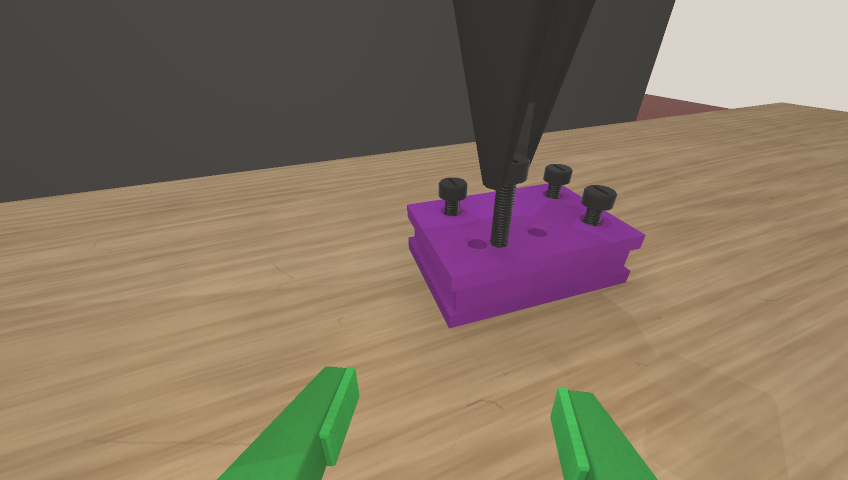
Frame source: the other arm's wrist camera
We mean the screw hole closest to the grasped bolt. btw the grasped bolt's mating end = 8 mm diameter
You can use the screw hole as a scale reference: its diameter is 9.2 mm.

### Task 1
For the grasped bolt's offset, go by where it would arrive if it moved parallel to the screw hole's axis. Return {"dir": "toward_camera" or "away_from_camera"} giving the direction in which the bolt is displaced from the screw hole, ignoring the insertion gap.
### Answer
{"dir": "toward_camera"}
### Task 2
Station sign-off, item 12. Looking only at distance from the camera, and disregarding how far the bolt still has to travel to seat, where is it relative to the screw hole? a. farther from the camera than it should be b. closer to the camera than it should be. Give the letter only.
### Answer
b
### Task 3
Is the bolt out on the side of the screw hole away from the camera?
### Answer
No
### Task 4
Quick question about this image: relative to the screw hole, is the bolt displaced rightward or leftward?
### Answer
It's displaced rightward.
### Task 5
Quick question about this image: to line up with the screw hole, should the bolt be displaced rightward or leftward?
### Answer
It should be displaced leftward.
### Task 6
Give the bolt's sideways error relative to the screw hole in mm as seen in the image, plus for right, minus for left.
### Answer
+9.4 mm
